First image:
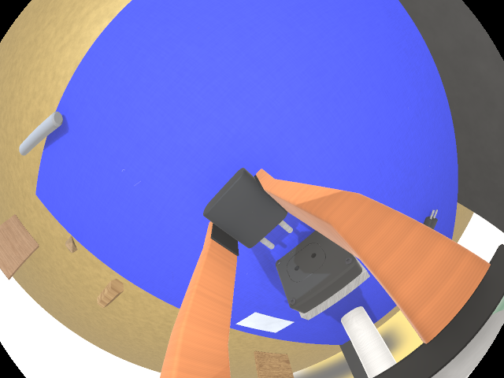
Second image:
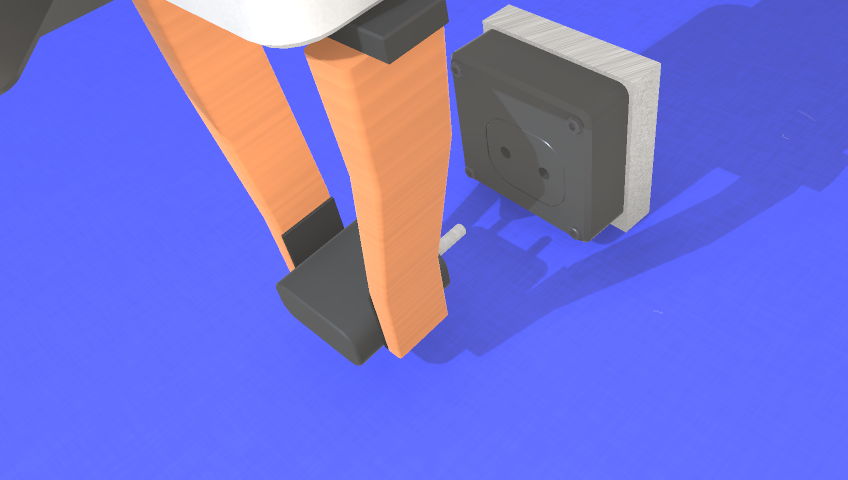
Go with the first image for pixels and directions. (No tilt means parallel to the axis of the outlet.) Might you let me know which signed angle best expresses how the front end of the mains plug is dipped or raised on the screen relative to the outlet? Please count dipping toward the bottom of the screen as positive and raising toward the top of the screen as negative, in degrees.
-2°
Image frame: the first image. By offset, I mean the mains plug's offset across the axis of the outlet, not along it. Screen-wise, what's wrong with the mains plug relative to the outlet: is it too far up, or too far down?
It's too far up on the screen.
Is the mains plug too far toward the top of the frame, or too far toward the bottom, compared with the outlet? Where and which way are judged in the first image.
Too far toward the top
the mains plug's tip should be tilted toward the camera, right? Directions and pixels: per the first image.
no
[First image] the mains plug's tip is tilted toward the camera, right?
yes
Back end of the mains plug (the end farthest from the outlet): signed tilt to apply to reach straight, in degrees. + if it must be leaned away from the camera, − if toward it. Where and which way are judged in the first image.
-3°
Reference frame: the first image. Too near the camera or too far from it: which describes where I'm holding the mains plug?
Too near the camera.
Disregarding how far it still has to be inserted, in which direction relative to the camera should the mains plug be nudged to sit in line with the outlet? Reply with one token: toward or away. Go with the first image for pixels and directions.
away
